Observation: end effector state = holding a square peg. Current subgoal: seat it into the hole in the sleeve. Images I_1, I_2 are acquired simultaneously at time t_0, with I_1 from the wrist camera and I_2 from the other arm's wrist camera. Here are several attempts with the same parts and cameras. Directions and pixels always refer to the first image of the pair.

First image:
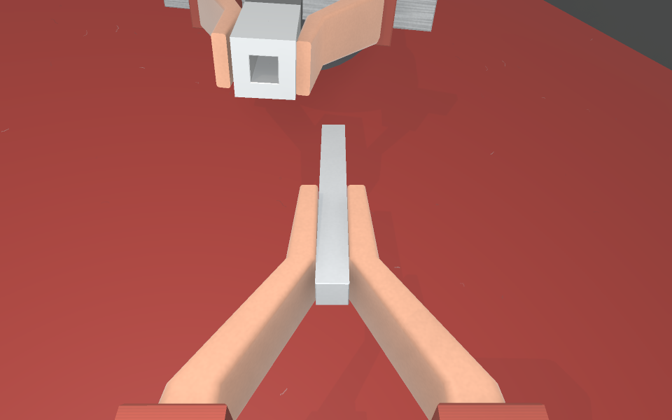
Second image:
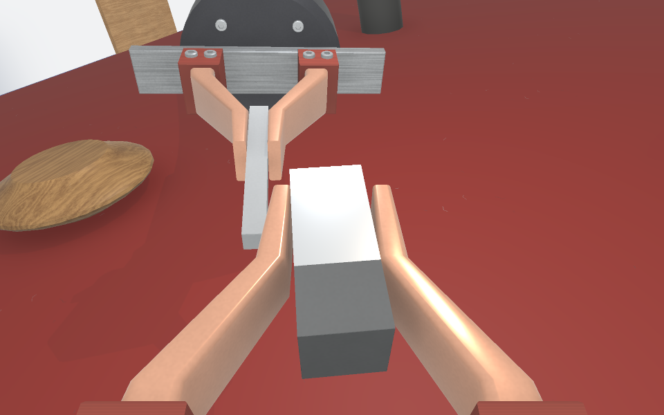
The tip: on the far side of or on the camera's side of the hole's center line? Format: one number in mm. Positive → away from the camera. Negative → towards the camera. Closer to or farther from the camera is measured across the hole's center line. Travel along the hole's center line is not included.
18
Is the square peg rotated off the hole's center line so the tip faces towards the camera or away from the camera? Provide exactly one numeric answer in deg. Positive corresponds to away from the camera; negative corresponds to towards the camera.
1
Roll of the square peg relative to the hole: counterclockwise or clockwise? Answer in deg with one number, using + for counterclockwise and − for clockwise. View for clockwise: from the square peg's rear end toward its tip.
3
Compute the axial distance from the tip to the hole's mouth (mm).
1

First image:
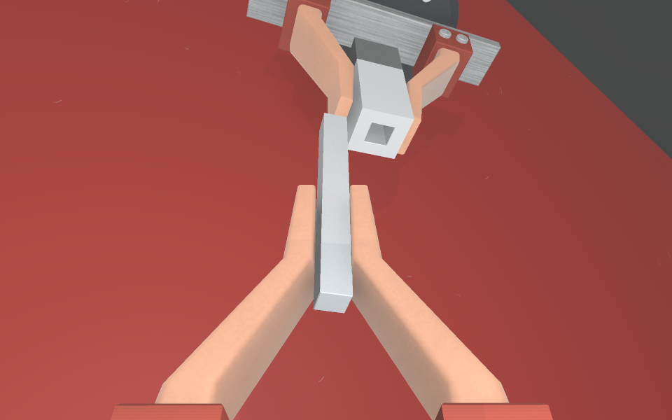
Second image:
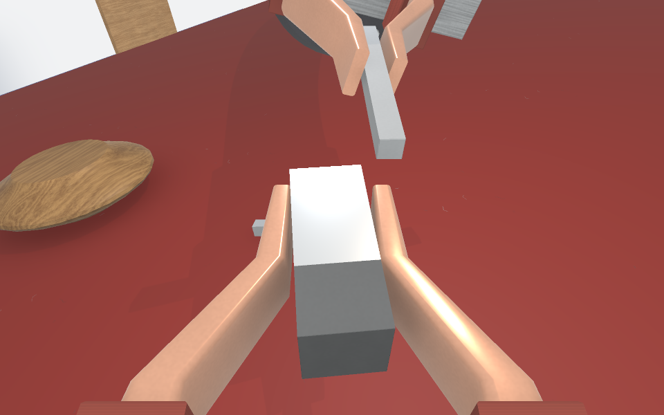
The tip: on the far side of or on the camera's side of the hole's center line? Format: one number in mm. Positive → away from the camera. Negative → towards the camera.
-13
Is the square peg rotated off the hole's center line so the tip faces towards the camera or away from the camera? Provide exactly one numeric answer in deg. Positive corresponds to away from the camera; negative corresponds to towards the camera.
2
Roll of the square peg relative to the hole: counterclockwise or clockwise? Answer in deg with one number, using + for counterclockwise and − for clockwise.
2
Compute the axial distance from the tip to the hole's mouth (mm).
8

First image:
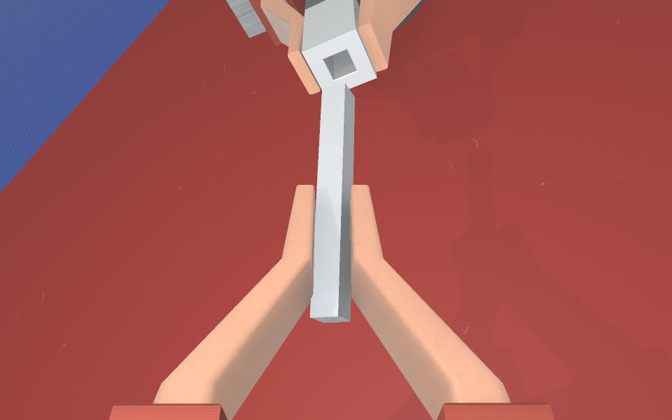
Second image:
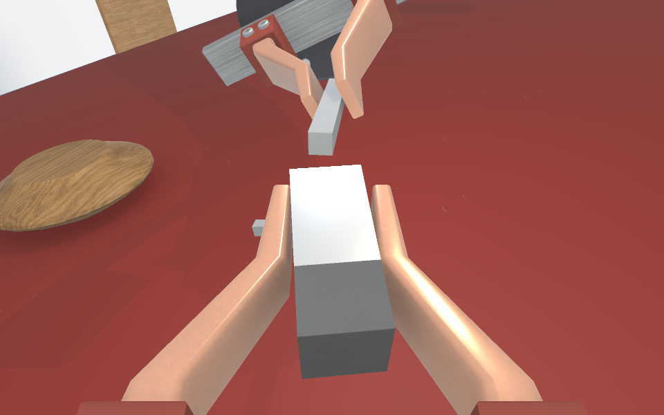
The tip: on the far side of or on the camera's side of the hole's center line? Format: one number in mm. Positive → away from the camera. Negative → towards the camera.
-2
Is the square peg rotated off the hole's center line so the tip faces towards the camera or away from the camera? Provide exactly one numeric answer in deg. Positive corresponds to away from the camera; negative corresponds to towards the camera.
-20
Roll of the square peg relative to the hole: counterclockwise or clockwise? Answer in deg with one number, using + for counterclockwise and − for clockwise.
0
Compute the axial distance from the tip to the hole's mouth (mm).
18

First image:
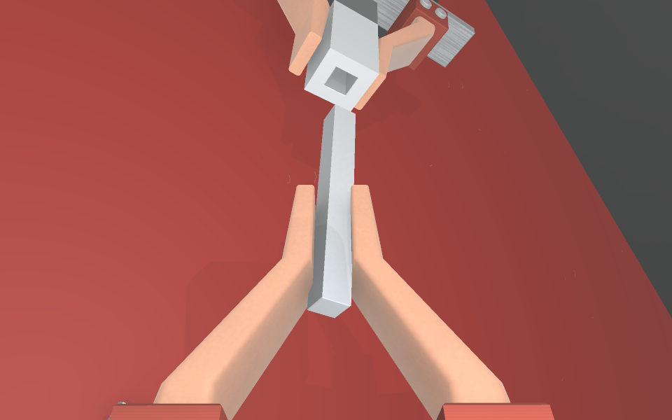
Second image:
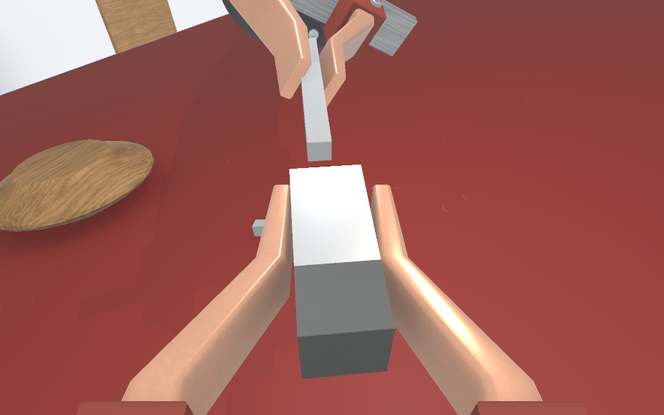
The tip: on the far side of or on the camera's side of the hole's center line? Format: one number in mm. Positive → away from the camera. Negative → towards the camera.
0
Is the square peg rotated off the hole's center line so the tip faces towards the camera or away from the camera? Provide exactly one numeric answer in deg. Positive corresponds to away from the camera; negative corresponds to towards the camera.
0
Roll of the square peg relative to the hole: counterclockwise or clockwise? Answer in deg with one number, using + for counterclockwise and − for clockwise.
0
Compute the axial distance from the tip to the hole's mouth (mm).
17

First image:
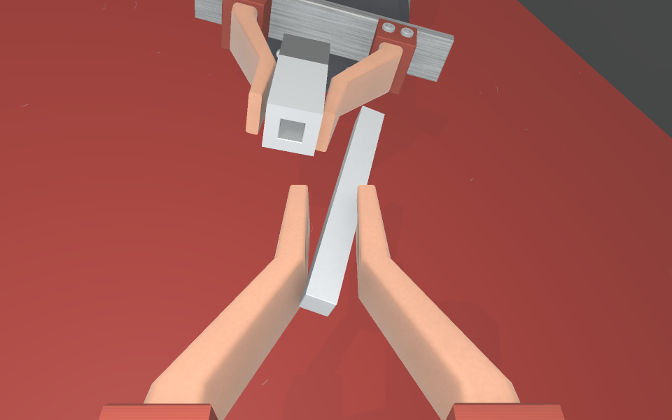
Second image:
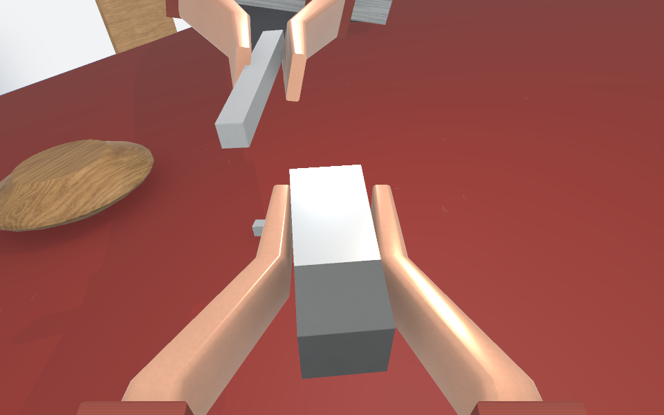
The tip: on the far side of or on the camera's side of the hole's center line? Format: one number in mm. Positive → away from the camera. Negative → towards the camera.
-13
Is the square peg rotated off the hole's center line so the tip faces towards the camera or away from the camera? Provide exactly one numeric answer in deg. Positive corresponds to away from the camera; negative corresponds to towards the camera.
-5
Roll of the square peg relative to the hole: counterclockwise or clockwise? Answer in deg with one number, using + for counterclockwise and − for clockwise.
-5
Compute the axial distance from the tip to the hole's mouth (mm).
6

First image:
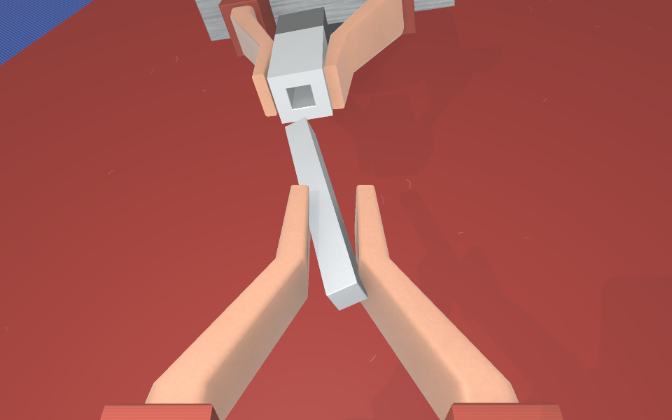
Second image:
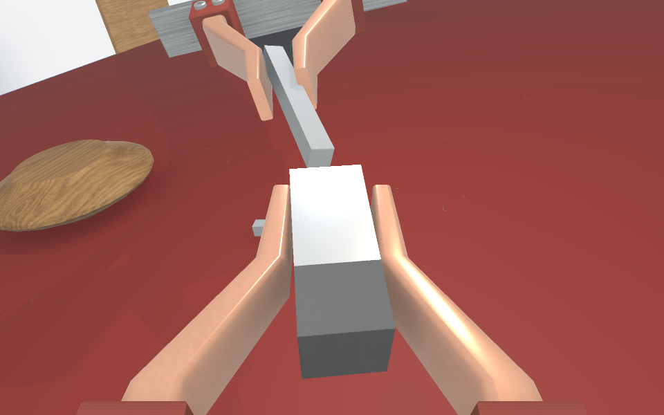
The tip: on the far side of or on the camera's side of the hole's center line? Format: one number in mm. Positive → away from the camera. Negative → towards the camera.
1
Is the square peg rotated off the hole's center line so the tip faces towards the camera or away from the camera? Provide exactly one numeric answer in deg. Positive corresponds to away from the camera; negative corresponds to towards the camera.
4
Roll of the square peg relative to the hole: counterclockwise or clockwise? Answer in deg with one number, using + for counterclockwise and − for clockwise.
12
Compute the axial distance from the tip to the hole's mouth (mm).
16
